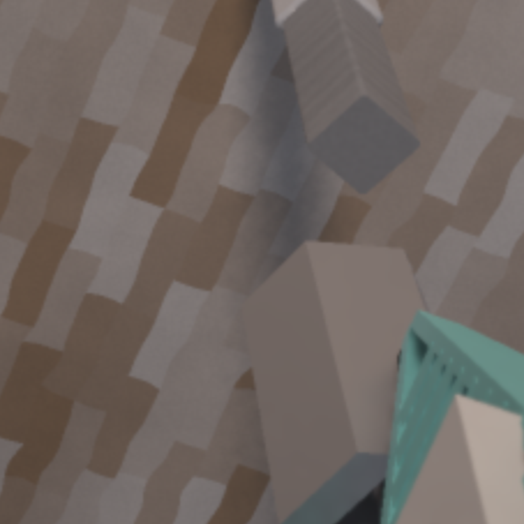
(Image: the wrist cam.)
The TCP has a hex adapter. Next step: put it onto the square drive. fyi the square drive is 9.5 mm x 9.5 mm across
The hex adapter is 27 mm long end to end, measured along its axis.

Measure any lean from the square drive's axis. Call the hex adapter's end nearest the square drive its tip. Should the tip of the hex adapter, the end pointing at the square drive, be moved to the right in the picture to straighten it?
Yes

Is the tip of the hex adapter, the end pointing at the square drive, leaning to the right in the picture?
No

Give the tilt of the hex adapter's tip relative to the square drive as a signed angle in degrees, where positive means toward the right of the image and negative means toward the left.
-2°

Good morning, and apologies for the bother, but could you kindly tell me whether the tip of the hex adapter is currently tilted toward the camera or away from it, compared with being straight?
Toward

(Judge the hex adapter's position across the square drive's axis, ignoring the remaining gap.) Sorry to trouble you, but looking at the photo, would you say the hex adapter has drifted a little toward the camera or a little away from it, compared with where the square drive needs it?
away

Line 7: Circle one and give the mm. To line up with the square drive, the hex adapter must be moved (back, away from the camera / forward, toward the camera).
Forward, toward the camera, 5.8 mm

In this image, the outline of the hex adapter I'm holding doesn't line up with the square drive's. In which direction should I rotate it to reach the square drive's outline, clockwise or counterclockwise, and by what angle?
Clockwise, 5°.

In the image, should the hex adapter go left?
No
